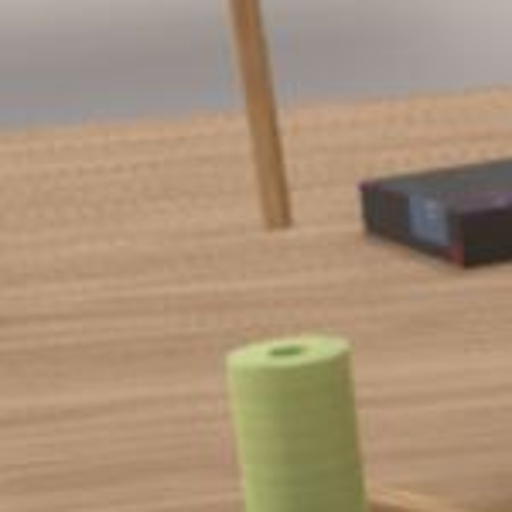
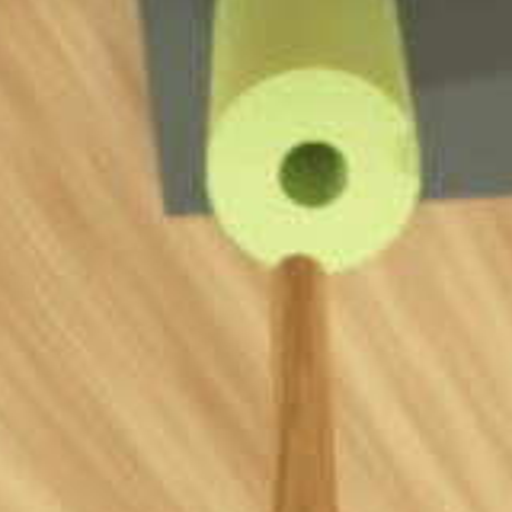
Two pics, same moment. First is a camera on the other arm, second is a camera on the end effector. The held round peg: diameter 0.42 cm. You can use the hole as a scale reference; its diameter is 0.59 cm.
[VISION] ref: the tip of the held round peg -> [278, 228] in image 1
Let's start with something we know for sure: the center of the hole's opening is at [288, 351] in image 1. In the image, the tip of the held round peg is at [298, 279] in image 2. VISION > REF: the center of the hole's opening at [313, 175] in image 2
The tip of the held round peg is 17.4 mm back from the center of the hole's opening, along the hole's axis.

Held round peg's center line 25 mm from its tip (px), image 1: [251, 48]
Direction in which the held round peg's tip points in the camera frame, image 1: [0.12, 0.96, 0.24]
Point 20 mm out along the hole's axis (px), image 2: [319, 294]
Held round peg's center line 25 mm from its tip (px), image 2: [303, 481]
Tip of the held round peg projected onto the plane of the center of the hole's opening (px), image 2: [295, 176]
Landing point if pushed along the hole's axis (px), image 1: [293, 348]
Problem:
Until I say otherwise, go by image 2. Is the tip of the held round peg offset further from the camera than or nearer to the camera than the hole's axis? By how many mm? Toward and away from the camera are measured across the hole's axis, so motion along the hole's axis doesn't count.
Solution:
0 mm
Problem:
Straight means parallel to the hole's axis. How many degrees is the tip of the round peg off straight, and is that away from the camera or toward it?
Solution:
2°, toward the camera
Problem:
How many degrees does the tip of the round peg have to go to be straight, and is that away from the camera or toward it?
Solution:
2°, away from the camera
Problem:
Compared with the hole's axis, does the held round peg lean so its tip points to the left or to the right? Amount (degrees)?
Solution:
0°
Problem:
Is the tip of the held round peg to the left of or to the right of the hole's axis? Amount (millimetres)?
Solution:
Left, 2 mm
